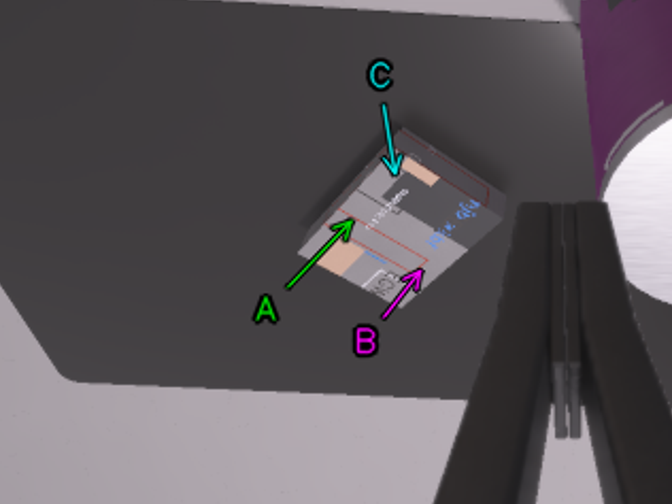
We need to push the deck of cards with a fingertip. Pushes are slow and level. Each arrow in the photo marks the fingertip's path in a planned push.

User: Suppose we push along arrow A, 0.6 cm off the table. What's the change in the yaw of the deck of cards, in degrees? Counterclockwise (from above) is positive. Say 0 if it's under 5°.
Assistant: -19
